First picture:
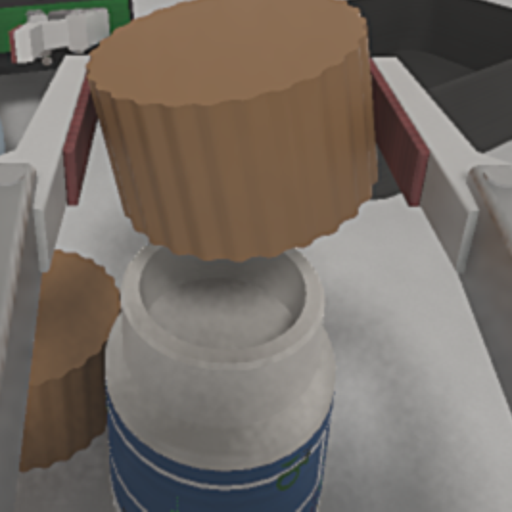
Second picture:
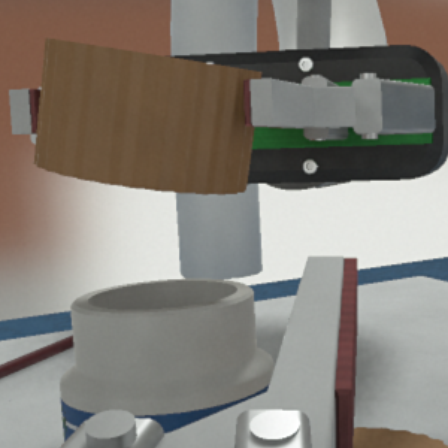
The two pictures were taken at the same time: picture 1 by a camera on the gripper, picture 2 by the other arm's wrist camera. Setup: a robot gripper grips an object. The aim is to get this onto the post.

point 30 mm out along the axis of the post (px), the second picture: (154, 174)
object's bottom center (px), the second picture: (143, 175)
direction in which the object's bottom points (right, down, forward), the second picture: [-0.15, 0.97, 0.16]
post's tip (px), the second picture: (163, 294)
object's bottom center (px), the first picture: (245, 171)
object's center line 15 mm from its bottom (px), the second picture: (150, 115)
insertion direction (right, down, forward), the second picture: [0.04, 0.99, 0.15]
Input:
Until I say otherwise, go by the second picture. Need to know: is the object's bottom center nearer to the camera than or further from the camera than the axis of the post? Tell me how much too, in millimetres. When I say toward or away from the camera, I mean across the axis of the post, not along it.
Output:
3 mm further
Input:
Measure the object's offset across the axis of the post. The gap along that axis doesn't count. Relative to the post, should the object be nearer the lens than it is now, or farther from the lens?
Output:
Nearer
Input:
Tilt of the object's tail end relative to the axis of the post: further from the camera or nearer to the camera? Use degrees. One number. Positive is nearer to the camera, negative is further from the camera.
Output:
4
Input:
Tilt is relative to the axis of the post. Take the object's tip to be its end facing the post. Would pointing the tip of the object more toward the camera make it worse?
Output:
No
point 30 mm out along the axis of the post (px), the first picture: (226, 165)
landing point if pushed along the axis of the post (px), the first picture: (239, 288)
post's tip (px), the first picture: (222, 283)
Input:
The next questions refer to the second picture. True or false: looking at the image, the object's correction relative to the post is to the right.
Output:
True
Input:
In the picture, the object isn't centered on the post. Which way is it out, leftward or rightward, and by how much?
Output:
Leftward, 3 mm
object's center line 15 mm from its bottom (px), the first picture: (234, 106)
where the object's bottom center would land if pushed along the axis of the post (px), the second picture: (152, 293)
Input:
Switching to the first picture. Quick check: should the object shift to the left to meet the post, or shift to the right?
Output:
It should shift to the left.
